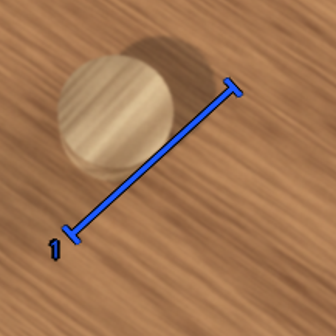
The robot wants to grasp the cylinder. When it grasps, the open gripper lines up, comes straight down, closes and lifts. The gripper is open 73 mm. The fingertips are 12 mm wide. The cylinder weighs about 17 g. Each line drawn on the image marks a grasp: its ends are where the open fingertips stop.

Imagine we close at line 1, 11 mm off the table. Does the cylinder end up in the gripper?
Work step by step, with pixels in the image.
Open fingertips: [71, 234] and [233, 87]
Way in: clear.
The fingers overlap it by 14 mm from their tips.
They meet a corner or a slope.
That's too steep for friction to hold.
Answer: No.
